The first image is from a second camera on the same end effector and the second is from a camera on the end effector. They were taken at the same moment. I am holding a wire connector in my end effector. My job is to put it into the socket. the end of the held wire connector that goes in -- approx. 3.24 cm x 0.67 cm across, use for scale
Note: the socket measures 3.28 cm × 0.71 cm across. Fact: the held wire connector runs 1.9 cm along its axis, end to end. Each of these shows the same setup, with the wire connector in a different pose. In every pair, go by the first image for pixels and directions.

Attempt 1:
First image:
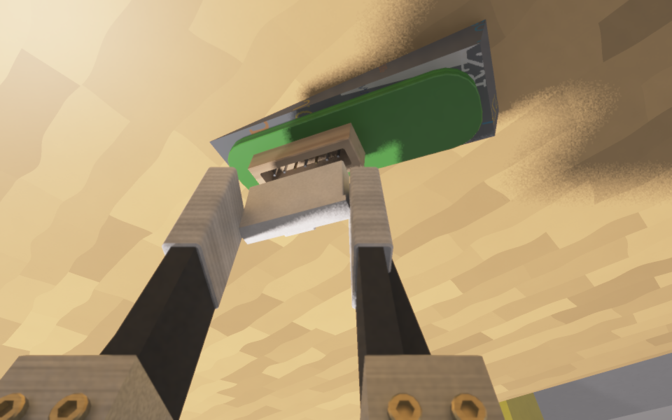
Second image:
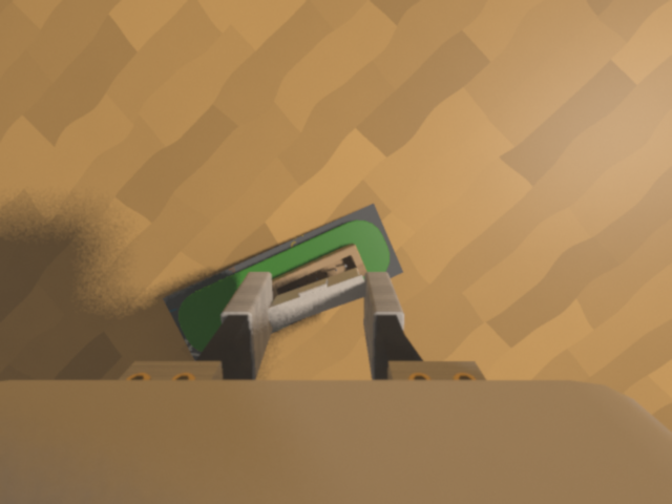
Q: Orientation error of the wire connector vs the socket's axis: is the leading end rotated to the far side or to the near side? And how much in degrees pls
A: 3.6° to the far side

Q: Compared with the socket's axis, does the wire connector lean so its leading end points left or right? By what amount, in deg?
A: 4.9° left

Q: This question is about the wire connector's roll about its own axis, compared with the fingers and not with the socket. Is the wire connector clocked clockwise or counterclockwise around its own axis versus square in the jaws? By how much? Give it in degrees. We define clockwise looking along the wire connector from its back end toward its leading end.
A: 19.9° counterclockwise

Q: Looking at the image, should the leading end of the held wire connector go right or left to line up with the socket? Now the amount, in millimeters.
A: 0.8 mm right

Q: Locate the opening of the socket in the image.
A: (304, 169)

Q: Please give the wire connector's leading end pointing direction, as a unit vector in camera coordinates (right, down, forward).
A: [0.00, -0.70, 0.71]

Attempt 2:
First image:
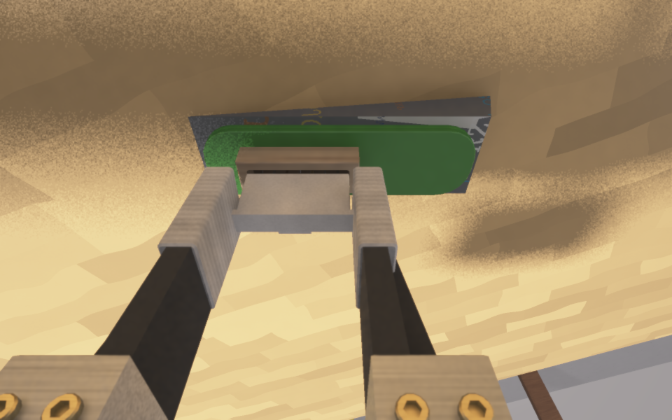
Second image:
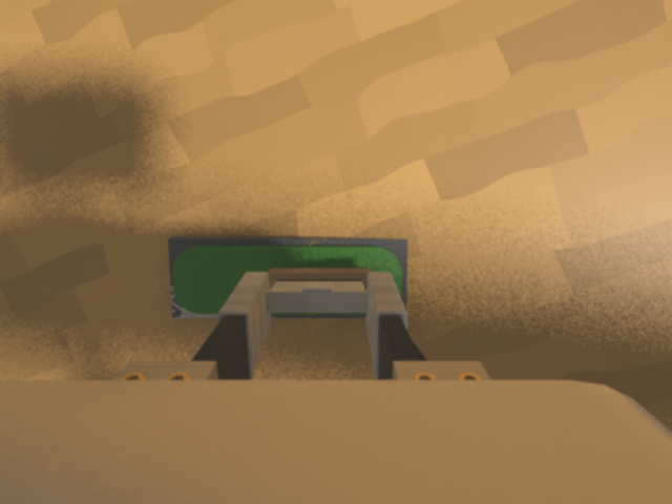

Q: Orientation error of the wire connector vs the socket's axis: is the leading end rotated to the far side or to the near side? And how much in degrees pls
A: 0.0°

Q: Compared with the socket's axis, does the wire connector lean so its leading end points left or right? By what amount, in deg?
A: 0.0°

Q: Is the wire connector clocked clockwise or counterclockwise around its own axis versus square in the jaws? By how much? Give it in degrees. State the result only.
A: 0.0°

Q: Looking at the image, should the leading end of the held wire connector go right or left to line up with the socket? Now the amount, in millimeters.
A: 0.0 mm

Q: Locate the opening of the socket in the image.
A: (298, 178)

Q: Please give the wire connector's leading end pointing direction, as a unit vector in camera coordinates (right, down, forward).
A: [0.00, -0.70, 0.71]

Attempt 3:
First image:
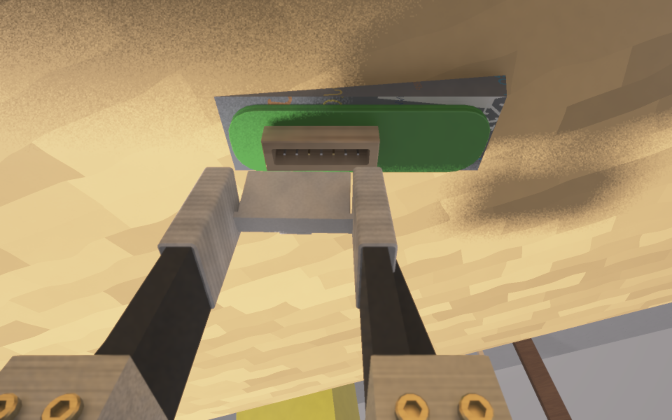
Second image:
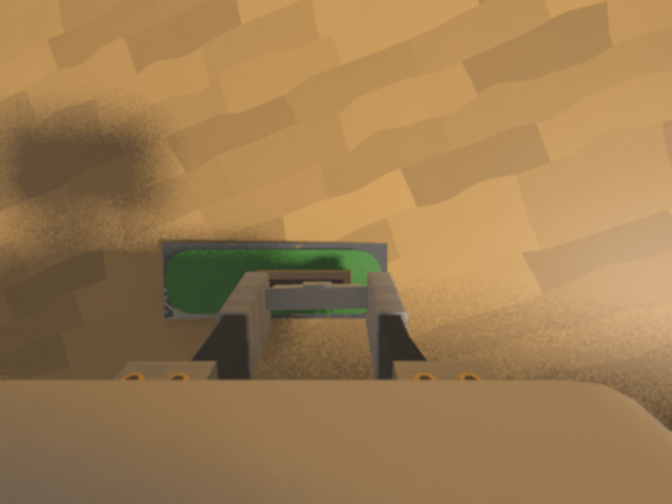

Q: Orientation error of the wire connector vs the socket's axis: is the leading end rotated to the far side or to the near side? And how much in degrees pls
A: 3.7° to the near side

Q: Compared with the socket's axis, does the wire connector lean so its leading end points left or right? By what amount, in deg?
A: 1.3° right

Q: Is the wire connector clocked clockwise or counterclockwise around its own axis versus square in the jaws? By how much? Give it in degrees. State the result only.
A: 0.8° counterclockwise

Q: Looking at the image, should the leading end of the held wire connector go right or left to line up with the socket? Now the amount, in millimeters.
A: 6.4 mm right

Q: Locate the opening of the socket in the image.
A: (321, 157)

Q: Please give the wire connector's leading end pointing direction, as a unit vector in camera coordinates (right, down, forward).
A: [0.03, -0.79, 0.61]
